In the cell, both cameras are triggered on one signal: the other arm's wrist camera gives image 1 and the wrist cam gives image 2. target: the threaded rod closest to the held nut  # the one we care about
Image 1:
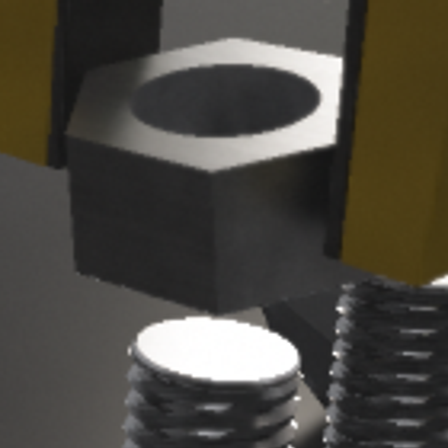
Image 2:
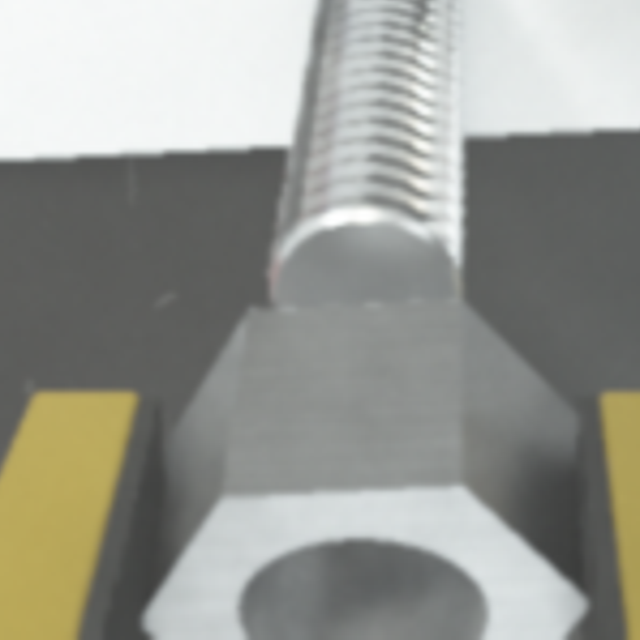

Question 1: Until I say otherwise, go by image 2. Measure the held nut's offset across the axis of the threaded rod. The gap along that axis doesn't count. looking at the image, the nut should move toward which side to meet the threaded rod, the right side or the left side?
the left side
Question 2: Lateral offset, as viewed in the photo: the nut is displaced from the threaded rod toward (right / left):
Right
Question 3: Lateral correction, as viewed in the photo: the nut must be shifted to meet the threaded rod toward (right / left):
Left
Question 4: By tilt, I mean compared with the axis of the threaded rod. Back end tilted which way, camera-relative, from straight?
Away from the camera.
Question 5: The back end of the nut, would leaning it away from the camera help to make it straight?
No
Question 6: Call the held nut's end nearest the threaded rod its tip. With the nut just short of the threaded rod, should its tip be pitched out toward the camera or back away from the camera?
Back away from the camera
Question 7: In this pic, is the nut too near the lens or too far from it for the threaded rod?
Too far
